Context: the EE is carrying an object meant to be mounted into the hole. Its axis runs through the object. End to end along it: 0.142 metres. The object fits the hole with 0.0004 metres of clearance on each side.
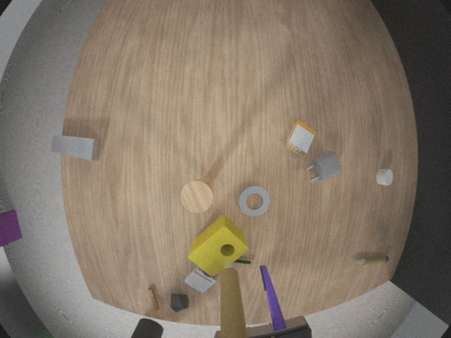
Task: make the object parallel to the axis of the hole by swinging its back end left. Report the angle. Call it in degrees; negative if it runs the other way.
0
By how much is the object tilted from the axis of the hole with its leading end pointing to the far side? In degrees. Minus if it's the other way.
0
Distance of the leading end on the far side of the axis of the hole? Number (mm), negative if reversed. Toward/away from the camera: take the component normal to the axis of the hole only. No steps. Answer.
0.1
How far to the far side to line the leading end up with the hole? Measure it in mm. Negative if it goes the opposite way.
-0.1
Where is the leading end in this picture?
(228, 261)
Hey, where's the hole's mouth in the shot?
(227, 250)
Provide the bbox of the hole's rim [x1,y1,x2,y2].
[220, 244, 234, 256]
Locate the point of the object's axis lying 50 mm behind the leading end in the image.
(230, 290)
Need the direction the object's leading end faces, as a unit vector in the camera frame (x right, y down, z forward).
[-0.02, -0.05, 1.00]
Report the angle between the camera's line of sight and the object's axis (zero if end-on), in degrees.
34°
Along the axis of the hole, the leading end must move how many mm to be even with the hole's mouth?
Unclear at this size: about 17 to 40 mm. A closer look would settle it.
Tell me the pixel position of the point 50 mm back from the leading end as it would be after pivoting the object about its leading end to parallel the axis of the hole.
(230, 290)
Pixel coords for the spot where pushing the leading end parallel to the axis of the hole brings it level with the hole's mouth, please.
(227, 250)
